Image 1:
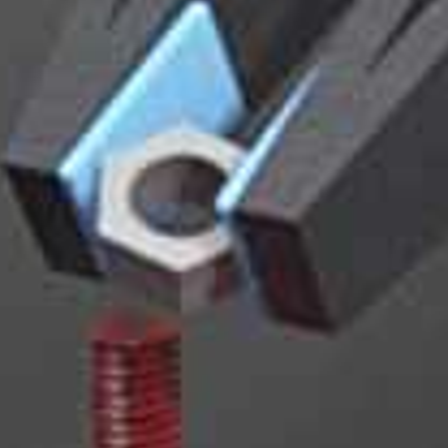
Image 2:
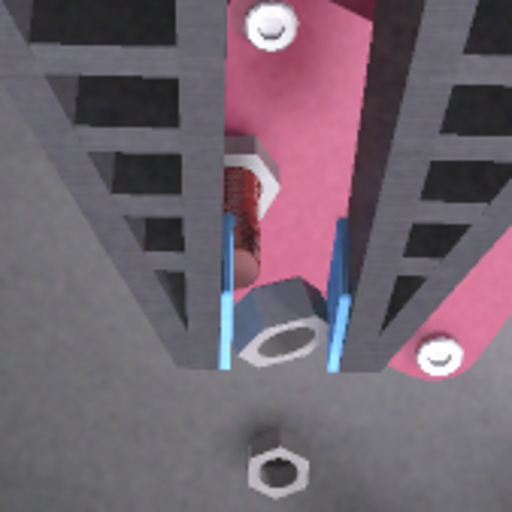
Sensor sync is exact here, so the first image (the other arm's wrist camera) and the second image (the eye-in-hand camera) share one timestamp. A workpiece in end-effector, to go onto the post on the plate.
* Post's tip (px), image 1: (133, 325)
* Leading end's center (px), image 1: (184, 246)
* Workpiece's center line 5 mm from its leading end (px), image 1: (181, 196)
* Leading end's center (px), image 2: (272, 301)
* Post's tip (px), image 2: (234, 269)
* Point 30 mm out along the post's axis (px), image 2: (232, 445)
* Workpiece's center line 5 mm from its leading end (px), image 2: (286, 341)
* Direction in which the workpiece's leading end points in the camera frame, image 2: [-0.29, -0.84, 0.46]
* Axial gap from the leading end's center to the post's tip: 6.1 mm
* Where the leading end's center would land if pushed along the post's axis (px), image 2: (271, 270)
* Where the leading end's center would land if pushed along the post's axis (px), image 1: (186, 338)
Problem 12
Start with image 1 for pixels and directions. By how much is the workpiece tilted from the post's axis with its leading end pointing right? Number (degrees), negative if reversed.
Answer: +1.4
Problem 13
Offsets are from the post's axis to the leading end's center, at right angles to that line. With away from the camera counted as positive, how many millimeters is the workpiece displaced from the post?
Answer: -2.4 mm
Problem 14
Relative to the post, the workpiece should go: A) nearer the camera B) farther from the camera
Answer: B
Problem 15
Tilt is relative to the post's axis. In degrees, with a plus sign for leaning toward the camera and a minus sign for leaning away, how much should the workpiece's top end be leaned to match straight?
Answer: -33.7°
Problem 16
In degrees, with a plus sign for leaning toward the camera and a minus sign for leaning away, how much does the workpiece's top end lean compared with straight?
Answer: +33.7°
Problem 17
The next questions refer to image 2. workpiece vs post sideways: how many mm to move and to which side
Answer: 4.1 mm, left
